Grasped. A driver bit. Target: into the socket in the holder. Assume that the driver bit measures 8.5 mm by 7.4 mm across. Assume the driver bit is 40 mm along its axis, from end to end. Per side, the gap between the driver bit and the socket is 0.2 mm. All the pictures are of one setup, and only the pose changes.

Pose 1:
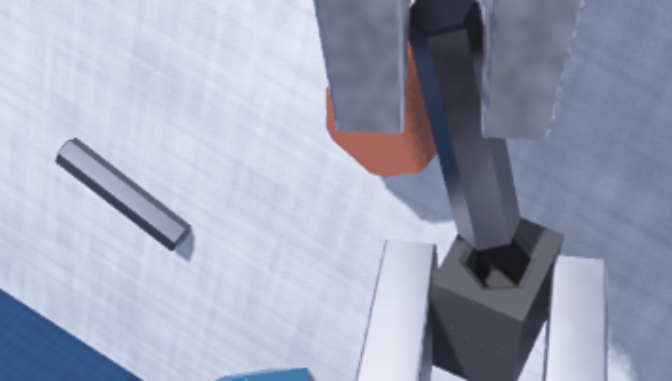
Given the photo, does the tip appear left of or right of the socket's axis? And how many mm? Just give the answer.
Left, 1.7 mm
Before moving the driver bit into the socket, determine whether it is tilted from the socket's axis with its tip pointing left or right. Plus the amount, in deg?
Right, 12 degrees
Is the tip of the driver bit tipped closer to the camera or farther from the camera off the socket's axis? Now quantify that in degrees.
Closer, 4 degrees
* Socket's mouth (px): (498, 258)

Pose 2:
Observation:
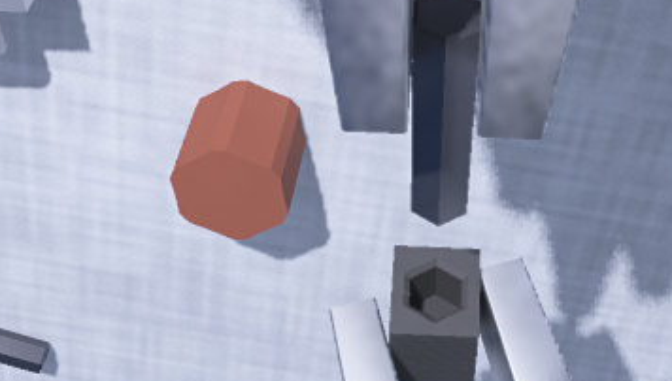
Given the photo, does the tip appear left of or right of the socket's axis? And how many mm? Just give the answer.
0.0 mm
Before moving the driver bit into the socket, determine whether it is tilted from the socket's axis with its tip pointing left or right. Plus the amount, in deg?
0 degrees
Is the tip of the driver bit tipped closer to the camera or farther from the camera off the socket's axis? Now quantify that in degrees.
0 degrees
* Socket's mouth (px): (435, 290)

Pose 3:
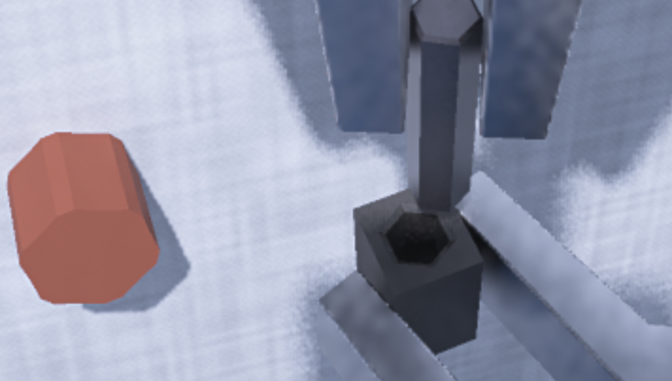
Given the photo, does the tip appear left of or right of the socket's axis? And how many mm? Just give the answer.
Right, 2.6 mm
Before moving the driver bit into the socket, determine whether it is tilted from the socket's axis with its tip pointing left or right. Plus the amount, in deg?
0 degrees
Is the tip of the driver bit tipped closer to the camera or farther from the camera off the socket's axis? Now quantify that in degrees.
Farther, 3 degrees
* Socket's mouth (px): (417, 234)

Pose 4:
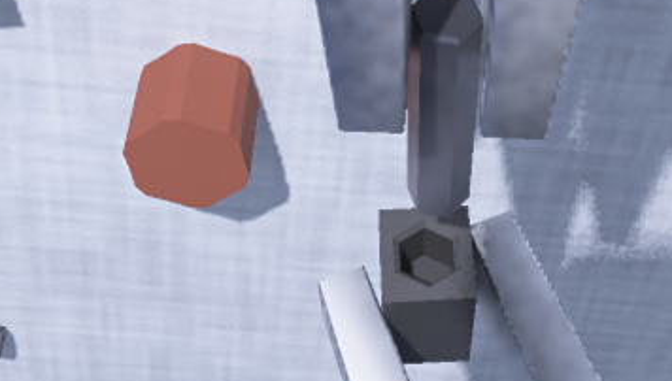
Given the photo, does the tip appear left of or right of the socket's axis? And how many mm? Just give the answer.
Right, 1.2 mm
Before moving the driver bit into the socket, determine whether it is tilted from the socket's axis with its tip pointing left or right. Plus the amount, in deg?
0 degrees
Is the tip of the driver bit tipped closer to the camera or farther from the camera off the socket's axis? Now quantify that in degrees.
Closer, 1 degree
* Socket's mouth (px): (426, 252)

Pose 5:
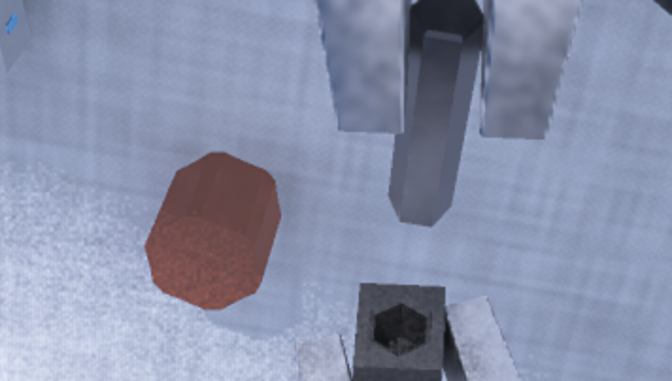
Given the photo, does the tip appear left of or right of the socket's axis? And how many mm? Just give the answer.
Right, 2.4 mm
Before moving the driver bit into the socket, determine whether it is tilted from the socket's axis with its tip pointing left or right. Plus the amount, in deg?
Left, 4 degrees
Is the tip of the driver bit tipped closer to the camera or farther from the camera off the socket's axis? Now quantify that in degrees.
Farther, 6 degrees
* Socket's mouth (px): (400, 325)
